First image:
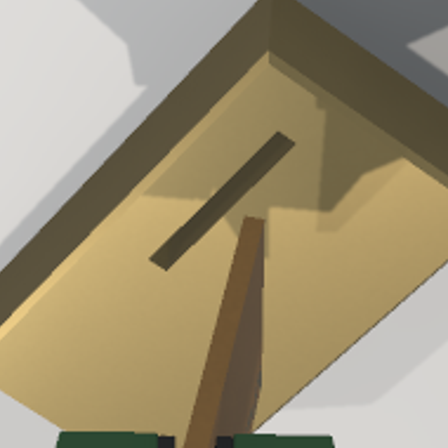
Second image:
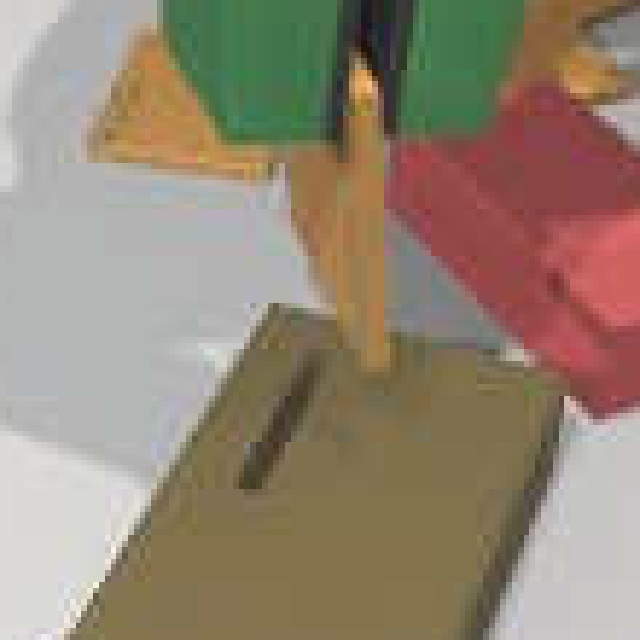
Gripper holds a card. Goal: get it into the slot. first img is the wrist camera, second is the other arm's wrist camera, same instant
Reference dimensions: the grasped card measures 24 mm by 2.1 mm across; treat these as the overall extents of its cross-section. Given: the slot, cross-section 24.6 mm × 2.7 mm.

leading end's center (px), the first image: (253, 301)
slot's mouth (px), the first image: (220, 203)
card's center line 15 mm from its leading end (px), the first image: (224, 421)
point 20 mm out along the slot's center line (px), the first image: (206, 335)
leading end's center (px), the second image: (337, 293)
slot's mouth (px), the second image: (286, 417)
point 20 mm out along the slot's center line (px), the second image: (296, 254)
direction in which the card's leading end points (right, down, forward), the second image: [0.06, 0.66, 0.75]
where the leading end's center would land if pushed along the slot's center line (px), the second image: (328, 411)
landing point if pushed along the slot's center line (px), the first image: (260, 206)

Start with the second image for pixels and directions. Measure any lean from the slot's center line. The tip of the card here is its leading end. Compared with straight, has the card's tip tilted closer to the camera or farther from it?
Farther from the camera.

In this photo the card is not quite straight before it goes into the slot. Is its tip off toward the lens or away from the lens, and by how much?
Away from the lens, 6°

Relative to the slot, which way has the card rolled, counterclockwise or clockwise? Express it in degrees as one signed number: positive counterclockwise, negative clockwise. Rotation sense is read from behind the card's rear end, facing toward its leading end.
37

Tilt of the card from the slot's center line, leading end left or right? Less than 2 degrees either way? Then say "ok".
right

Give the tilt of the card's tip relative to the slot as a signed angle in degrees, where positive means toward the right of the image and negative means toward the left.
+6°

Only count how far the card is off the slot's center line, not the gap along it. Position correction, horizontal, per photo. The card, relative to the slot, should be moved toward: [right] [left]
Left

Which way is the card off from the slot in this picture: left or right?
right

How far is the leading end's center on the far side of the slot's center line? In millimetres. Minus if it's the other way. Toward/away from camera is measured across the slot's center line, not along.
1.5
